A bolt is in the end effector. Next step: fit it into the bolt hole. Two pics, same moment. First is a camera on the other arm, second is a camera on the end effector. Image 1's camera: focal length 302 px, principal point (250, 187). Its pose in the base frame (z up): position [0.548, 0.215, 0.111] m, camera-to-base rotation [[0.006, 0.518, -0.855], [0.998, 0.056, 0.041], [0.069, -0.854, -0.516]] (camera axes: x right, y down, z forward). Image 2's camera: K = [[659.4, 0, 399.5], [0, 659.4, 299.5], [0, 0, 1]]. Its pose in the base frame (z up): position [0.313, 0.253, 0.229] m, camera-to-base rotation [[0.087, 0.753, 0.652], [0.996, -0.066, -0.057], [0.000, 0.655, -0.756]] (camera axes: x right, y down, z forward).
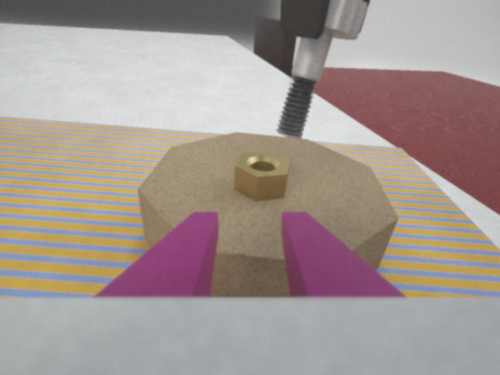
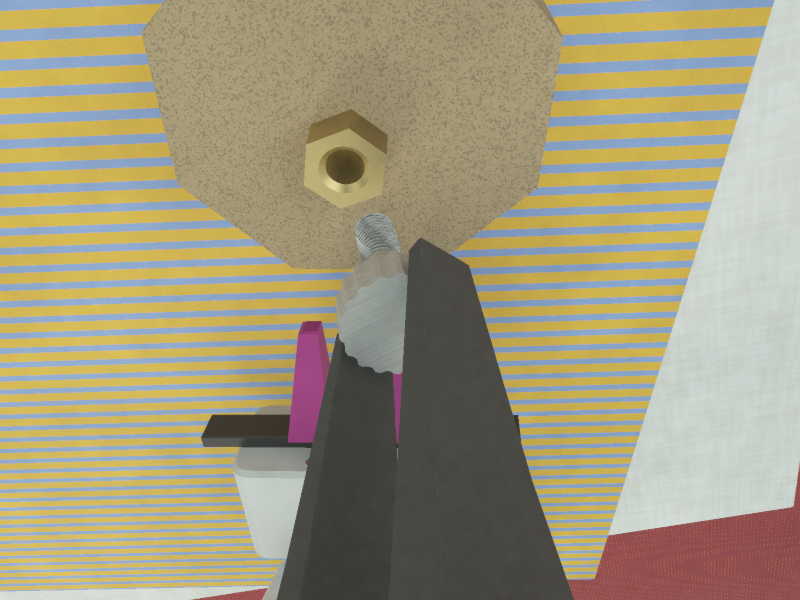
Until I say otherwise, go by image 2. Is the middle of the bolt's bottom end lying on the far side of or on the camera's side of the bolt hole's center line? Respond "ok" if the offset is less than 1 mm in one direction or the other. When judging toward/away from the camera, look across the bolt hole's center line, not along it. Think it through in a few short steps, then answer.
Image 2: leading end at (373, 229), bolt hole at (344, 170)
Image 1: leading end at (288, 134), bolt hole at (263, 163)
Let g be the gap along the axis, d the offset away from image 2's camera, and s the offset to the right in image 2
s ≈ 10.5 mm
In image 2 it looks 16.0 mm out along the axis: 0.5 g + 0.86 d - 0.04 s = 16.0
In image 1 it looks 13.3 mm out along the axis: 0.9 g - 0.44 d - 0.05 s = 13.3
Solving: g = 19.2 mm, d = 7.9 mm
Final answer: far side
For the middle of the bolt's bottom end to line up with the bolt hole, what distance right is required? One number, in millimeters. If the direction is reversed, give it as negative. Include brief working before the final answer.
Leading end at (373, 229), bolt hole at (344, 170)
Gap along the axis ≈ 19.3 mm
Pushed straight in, it lands at (375, 195)
Its miss has a component of 33.1 px right
Scale that way ≈ 3.15 px/mm
Offset = 33.1 / 3.15 = 10.5 mm
Final answer: -10.5
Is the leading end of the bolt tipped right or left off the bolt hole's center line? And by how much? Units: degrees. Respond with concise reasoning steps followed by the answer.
Leading end at (373, 229)
50 mm back along its center line: (398, 322)
If it were straight, that would be at (367, 347)
The difference has a component of 27.5 px right
At about 4.15 px/mm, that's 27.5 / 4.15 = 6.6 mm
Its back end leans asin(6.6 / 50) = 8° that way, so its leading end points left
Final answer: left, 8 degrees
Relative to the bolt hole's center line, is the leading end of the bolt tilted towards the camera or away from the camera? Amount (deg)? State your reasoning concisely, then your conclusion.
Leading end at (373, 229)
50 mm back along its center line: (398, 322)
If it were straight, that would be at (367, 347)
The difference has a component of 23.9 px towards the camera
At about 3.01 px/mm, that's 23.9 / 3.01 = 7.9 mm
Its back end leans asin(7.9 / 50) = 9° that way, so its leading end points away from the camera
Final answer: away, 9 degrees
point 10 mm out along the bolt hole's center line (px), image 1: (265, 144)
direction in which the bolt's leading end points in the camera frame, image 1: [-0.23, 0.89, 0.39]
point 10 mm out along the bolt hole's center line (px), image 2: (342, 187)
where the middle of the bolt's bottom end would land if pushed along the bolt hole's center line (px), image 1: (283, 174)
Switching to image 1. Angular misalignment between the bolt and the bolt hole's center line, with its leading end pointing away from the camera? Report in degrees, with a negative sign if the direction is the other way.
-9
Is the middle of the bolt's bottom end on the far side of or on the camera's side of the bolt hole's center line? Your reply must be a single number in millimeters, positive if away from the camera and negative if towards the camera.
-8.7
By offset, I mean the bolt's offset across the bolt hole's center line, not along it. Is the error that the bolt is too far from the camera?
No
